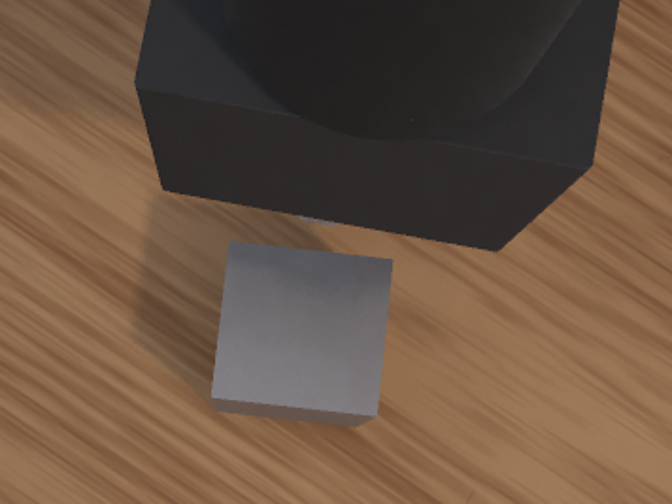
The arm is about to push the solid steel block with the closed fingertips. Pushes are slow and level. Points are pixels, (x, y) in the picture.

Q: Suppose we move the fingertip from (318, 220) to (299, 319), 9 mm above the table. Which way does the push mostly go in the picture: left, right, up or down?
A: down

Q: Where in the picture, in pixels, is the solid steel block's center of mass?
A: (297, 341)

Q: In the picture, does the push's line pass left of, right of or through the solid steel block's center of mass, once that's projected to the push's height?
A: Through it

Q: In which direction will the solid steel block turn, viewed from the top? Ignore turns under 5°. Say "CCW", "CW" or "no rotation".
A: no rotation
